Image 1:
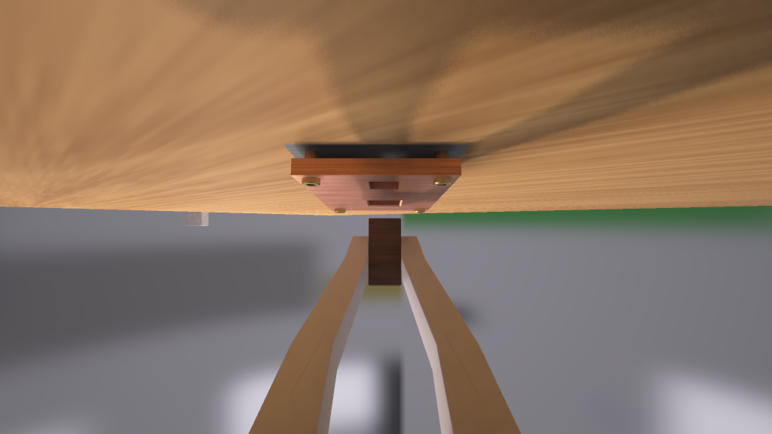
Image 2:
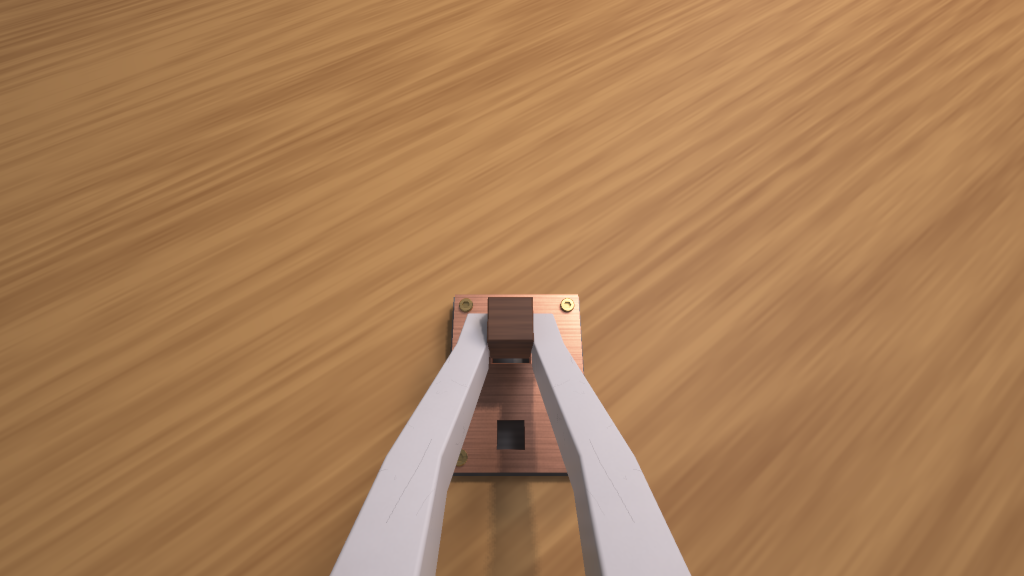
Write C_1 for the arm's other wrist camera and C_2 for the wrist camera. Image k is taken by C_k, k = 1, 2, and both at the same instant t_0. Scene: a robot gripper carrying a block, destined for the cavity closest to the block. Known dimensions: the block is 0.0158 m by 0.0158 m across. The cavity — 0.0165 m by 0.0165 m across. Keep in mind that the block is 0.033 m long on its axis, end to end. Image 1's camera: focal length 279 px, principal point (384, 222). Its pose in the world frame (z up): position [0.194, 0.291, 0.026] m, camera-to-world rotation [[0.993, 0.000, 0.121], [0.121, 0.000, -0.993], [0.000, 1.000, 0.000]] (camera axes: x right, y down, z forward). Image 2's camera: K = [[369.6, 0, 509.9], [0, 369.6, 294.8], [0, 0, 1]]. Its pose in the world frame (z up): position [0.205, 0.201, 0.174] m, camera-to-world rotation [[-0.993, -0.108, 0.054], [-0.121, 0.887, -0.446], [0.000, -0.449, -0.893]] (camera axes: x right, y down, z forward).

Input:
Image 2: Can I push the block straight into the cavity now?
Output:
Yes. It's lined up and straight, so guide it straight in.
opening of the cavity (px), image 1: (384, 203)
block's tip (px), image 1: (384, 219)
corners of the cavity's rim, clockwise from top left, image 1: (367, 200), (401, 200), (399, 206), (369, 206)
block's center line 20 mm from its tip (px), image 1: (384, 258)
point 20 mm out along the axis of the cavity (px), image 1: (384, 241)
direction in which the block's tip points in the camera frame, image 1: [0.00, -0.99, 0.12]
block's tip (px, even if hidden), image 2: (510, 340)
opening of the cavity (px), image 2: (510, 344)
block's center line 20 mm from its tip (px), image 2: (510, 328)
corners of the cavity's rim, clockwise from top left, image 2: (492, 326), (528, 326), (529, 362), (492, 362)
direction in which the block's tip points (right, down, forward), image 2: [0.00, 0.34, 0.94]
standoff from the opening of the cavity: 8.6 mm
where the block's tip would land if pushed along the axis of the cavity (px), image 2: (510, 344)
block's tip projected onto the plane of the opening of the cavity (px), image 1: (384, 203)
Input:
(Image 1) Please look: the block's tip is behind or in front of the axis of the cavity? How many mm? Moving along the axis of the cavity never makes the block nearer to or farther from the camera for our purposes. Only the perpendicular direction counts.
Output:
0.2 mm in front
